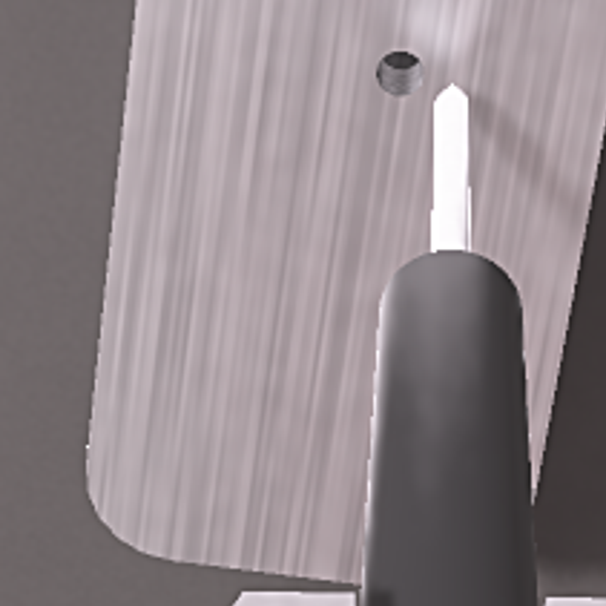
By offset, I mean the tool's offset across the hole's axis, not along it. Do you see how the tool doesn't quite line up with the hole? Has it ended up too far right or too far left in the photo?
It's ended up too far right.
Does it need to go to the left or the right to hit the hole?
left
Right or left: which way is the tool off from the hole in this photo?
It's off to the right.
